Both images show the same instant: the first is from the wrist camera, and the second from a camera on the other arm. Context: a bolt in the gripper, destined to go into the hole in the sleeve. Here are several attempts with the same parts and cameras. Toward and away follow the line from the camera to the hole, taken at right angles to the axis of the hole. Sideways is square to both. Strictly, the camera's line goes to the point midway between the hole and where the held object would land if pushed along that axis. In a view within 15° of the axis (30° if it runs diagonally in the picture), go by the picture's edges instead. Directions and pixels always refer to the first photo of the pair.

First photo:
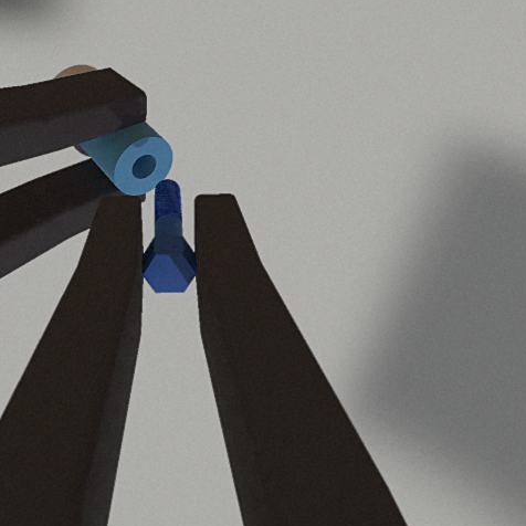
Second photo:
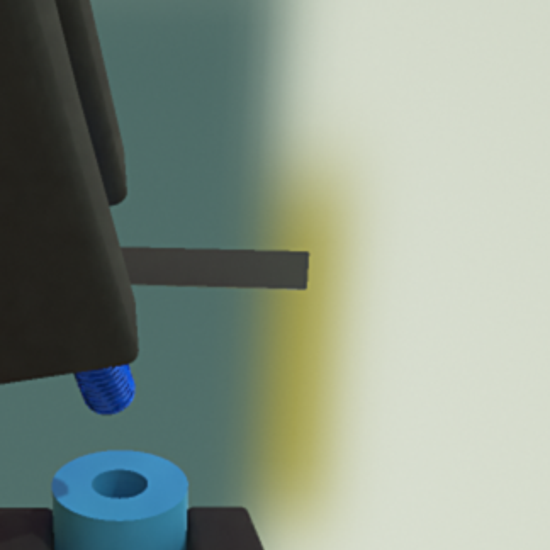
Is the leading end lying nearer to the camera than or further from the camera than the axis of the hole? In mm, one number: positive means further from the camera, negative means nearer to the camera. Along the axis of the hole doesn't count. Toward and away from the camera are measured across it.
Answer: -1.3
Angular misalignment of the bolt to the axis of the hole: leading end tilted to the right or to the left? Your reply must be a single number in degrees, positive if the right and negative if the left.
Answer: 17.3
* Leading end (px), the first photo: [167, 190]
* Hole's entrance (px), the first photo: [144, 166]
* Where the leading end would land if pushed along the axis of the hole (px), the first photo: [141, 163]

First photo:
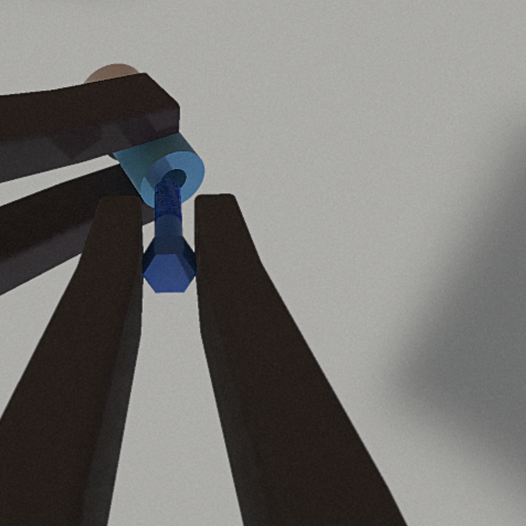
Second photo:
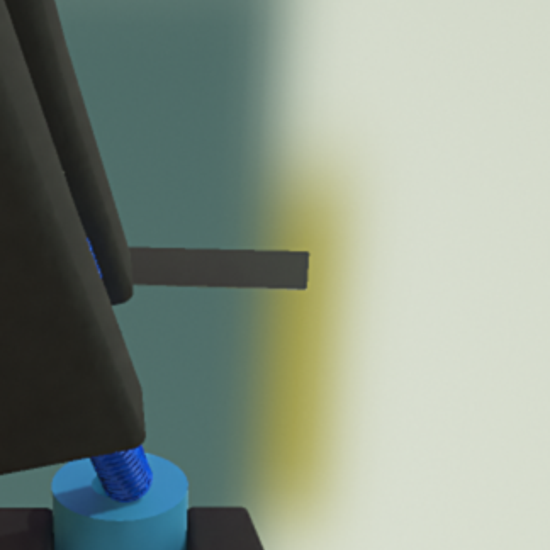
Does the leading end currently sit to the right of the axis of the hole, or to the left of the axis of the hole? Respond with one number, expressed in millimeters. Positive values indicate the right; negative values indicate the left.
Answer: -2.3
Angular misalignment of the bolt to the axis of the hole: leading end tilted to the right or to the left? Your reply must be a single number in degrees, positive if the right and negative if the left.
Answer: 13.8
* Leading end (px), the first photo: [167, 190]
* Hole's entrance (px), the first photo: [173, 180]
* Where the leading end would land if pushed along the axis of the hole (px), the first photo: [164, 186]

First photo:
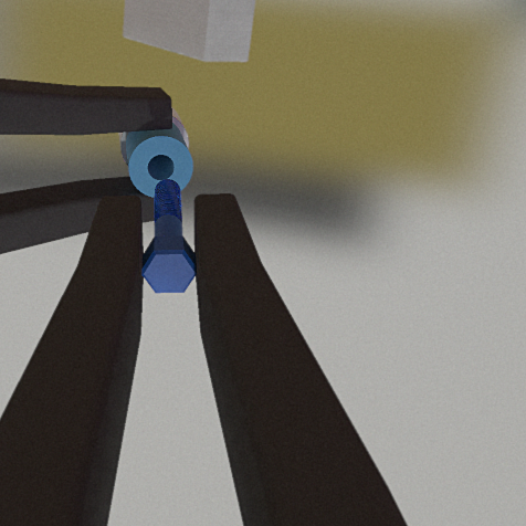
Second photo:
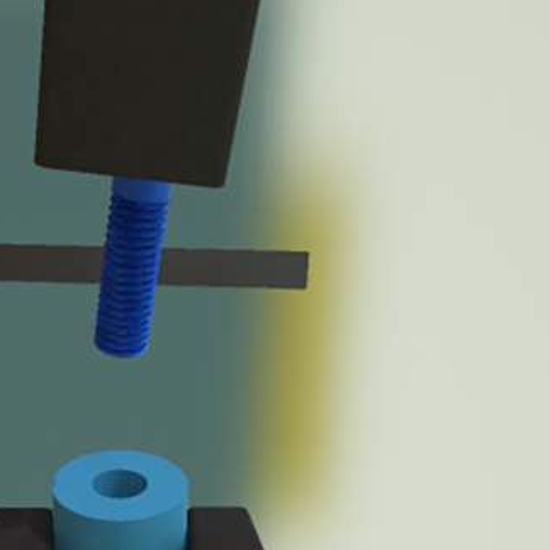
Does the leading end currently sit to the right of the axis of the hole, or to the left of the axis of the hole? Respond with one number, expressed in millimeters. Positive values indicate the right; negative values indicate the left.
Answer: 0.0
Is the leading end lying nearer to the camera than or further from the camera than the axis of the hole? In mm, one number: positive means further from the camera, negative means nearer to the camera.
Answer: 0.1
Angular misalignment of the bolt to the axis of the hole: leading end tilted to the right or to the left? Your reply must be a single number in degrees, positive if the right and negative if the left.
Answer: 6.3
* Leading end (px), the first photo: [167, 190]
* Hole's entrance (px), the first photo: [161, 167]
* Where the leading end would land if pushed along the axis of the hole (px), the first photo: [161, 167]

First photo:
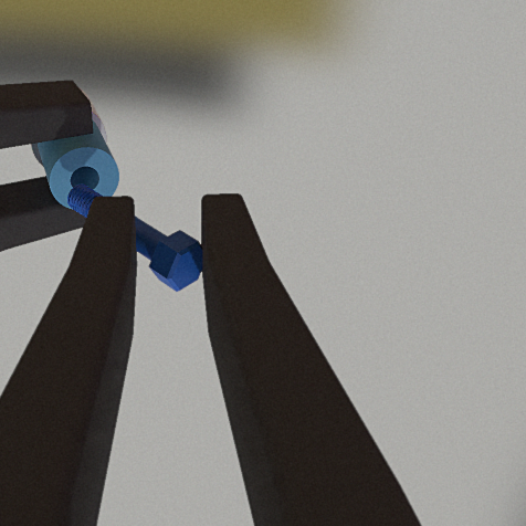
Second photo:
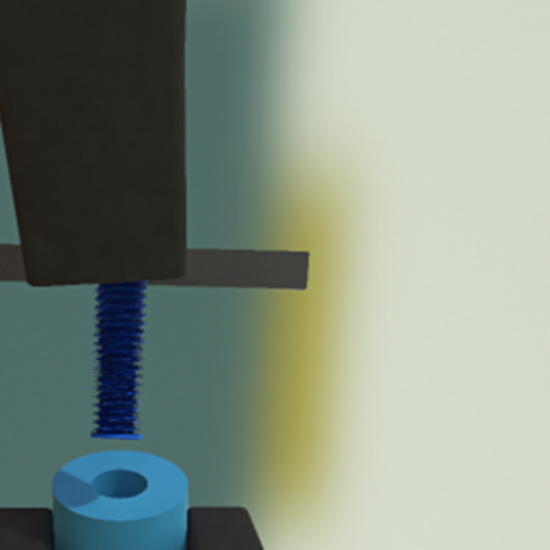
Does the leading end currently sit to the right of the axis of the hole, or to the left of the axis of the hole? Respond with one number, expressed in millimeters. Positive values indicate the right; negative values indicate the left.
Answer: -2.8
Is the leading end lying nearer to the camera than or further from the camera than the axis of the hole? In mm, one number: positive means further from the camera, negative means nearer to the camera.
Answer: -1.2
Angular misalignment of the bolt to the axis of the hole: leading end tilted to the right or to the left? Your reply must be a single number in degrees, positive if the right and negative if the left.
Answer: -25.4
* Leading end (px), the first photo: [77, 195]
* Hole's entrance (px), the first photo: [84, 179]
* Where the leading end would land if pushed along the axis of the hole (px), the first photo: [71, 179]
